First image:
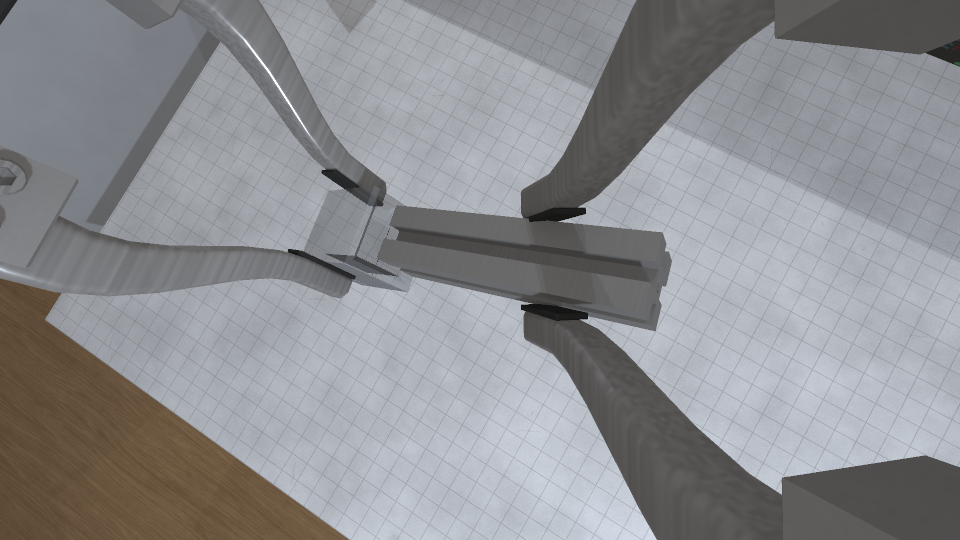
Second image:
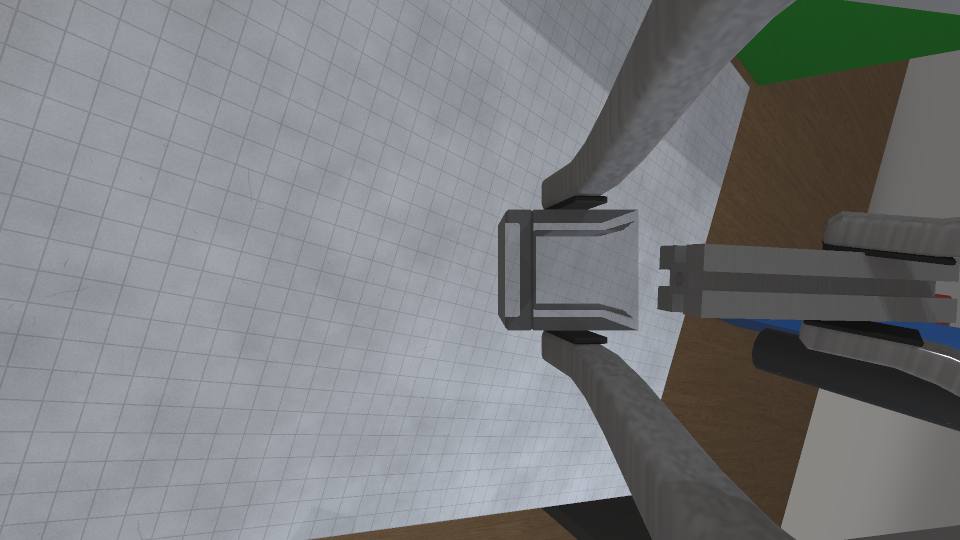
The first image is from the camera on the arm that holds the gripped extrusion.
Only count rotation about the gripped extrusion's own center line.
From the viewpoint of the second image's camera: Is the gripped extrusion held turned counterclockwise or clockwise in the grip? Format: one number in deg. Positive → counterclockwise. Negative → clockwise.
20

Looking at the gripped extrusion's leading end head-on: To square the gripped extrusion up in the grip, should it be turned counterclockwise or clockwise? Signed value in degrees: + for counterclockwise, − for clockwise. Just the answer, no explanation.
-20

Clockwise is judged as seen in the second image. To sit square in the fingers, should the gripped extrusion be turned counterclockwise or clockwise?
Clockwise

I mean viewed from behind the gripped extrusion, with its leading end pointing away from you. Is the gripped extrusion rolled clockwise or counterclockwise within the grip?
Clockwise
